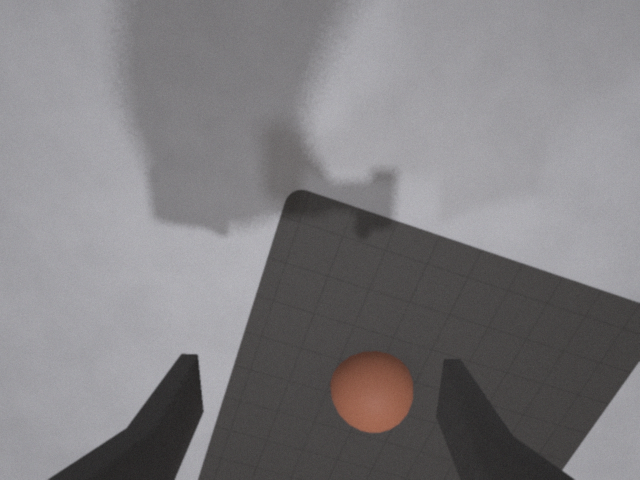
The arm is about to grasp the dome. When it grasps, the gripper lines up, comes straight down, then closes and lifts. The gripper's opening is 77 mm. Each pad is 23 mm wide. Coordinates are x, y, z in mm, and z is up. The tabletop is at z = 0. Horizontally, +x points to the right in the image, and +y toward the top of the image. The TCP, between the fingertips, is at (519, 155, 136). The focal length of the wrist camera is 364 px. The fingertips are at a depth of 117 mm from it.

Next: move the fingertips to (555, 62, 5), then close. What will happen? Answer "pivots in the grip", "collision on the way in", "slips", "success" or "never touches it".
success

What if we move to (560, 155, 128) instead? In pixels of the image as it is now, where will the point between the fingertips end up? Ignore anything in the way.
(440, 371)

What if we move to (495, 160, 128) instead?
(250, 357)
